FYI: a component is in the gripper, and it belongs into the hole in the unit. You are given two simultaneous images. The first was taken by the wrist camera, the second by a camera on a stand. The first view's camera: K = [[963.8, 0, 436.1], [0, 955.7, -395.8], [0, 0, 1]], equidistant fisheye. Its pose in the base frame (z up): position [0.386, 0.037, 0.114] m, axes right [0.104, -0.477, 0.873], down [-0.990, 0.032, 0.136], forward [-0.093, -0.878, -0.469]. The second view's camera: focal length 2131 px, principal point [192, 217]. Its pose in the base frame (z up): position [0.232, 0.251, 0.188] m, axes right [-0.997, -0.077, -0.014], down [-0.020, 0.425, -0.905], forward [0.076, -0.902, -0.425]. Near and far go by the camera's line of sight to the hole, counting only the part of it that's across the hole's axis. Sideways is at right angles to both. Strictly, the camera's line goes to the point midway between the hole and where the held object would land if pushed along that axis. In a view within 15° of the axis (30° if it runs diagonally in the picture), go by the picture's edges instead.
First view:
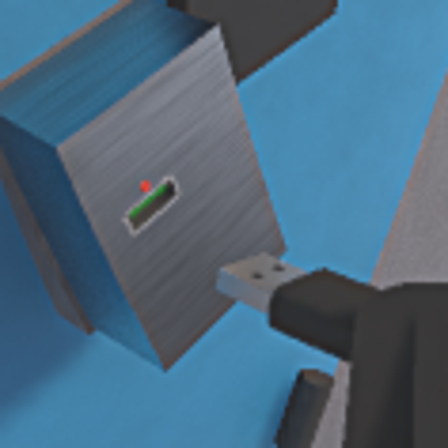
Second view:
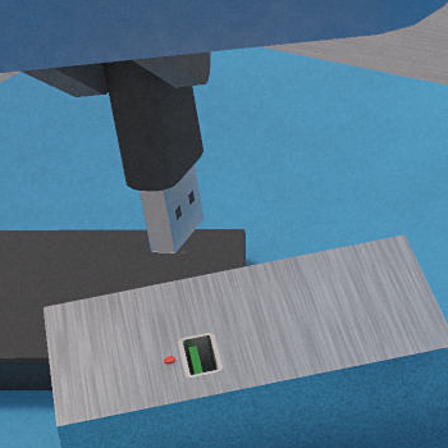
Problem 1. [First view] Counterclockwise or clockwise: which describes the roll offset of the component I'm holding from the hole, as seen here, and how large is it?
Clockwise, 30.1°.
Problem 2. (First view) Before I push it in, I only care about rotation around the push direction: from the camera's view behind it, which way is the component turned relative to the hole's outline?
Clockwise
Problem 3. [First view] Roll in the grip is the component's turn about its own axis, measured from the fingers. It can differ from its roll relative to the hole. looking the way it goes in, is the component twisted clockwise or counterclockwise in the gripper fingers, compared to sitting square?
clockwise
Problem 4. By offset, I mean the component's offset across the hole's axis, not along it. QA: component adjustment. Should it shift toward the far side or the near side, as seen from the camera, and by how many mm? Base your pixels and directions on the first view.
Far side, 2 mm
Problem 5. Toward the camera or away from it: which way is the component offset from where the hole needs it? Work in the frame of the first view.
Toward
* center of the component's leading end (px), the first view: [240, 270]
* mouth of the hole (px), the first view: [152, 205]
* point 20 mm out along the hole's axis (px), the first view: [233, 244]
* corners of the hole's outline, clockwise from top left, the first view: [126, 215], [170, 177], [177, 194], [134, 232]
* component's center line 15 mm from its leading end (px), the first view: [312, 303]
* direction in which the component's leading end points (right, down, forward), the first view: [-0.86, 0.01, 0.50]
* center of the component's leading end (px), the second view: [178, 235]
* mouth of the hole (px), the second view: [200, 355]
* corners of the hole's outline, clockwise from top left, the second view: [182, 340], [209, 335], [218, 369], [190, 375]
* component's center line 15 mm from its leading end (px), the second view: [162, 152]
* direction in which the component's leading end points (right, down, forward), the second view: [0.16, 0.89, 0.43]
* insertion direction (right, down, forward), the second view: [0.16, 0.89, 0.43]
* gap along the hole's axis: 25 mm
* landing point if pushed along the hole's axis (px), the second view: [202, 368]
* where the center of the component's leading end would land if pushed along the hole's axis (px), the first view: [136, 218]
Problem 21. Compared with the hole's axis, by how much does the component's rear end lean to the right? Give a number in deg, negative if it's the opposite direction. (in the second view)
0.2
